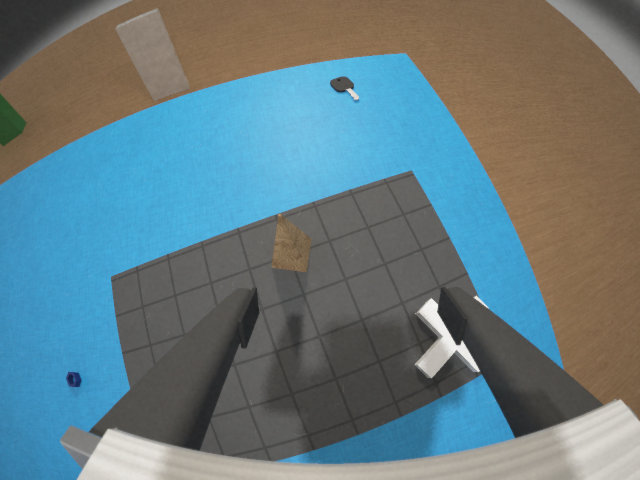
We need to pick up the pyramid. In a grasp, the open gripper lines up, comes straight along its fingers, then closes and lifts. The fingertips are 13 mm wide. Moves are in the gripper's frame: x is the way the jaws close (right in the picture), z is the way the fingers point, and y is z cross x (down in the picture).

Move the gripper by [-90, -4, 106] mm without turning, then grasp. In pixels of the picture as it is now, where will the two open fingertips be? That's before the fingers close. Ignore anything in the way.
[179, 226] and [273, 225]

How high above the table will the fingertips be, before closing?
56 mm

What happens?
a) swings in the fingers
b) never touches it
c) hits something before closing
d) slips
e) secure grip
c
